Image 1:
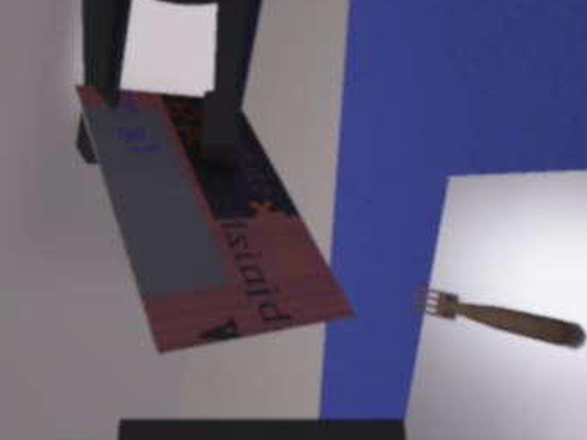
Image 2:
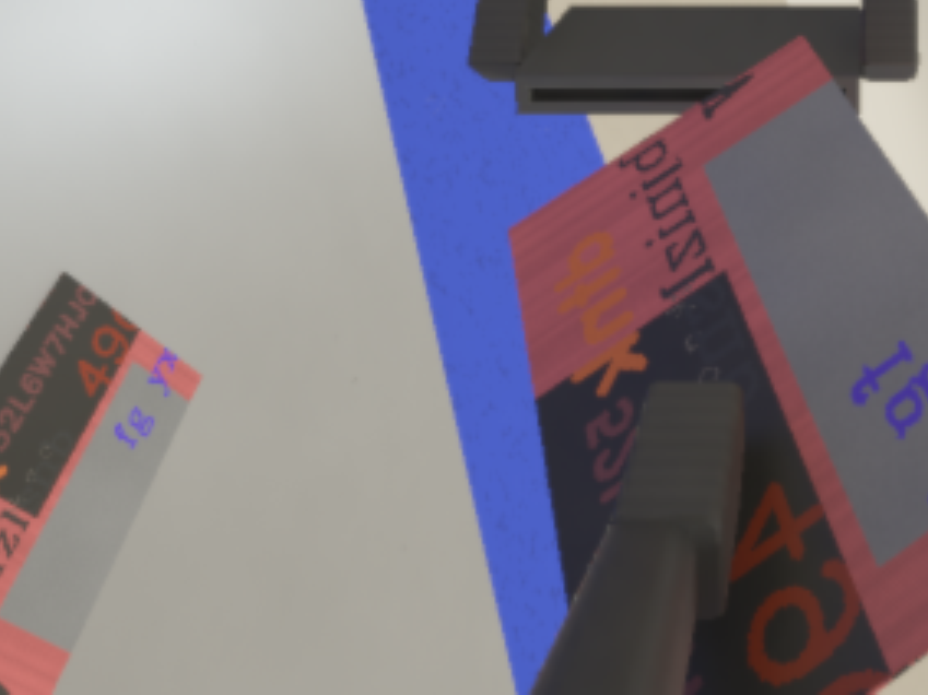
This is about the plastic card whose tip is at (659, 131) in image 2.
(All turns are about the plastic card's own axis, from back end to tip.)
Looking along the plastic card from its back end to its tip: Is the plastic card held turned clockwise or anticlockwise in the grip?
Anticlockwise

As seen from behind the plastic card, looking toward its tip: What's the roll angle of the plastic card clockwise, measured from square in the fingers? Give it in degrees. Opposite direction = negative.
-26

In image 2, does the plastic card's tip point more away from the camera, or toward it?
Away

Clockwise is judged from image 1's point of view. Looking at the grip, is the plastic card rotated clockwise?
Yes

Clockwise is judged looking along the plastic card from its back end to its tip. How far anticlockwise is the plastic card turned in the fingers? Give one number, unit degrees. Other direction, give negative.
26
